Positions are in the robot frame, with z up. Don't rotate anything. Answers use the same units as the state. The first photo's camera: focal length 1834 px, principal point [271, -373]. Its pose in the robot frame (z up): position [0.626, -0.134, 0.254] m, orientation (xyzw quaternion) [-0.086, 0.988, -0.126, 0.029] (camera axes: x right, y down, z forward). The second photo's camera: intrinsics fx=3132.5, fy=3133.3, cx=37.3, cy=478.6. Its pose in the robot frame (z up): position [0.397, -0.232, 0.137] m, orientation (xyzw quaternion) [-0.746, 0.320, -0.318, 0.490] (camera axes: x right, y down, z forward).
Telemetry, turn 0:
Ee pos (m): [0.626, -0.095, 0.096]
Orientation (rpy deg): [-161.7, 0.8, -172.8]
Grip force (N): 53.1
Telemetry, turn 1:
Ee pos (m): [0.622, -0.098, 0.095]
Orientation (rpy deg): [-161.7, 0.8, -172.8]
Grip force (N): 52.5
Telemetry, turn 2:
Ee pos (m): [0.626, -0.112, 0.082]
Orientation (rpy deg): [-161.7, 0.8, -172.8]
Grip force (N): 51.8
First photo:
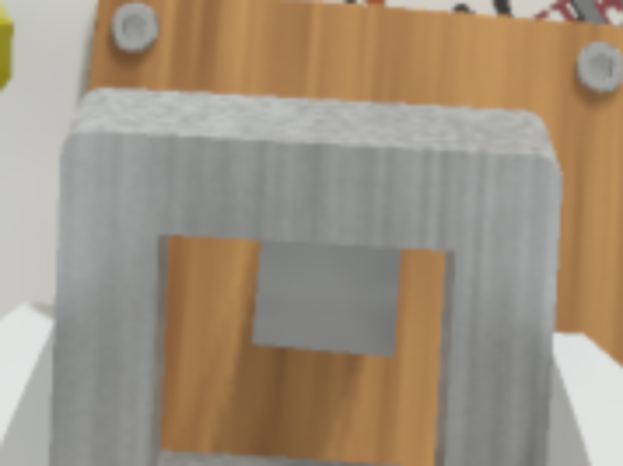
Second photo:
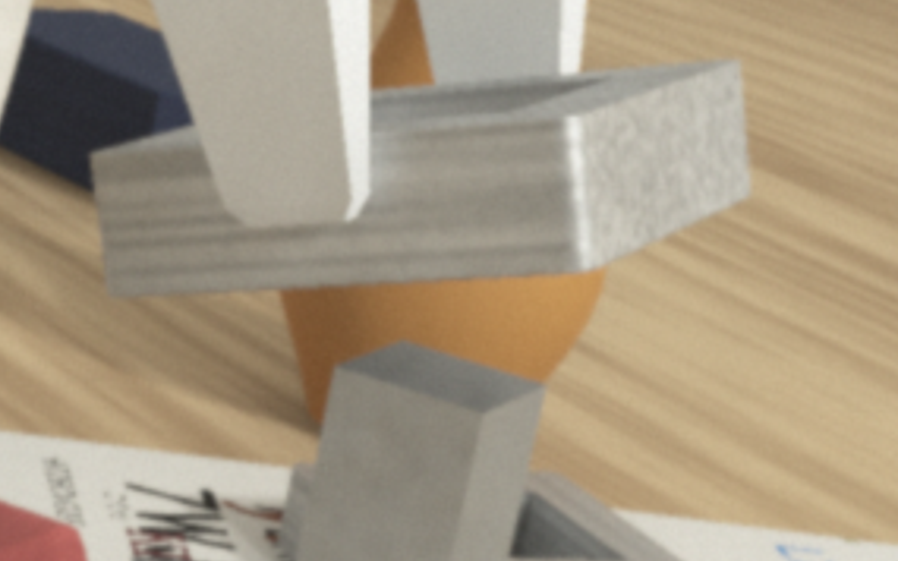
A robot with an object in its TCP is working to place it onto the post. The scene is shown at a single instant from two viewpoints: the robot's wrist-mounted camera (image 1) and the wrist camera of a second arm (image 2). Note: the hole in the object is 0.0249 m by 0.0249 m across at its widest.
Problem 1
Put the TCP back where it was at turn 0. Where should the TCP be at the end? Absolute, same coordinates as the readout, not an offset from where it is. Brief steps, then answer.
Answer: Now at [0.626, -0.112, 0.082]
Move by [0.000, 0.017, 0.014]
x: 0.626 + 0.000 = 0.626
y: -0.112 + 0.017 = -0.095
z: 0.082 + 0.014 = 0.096
=> [0.626, -0.095, 0.096]
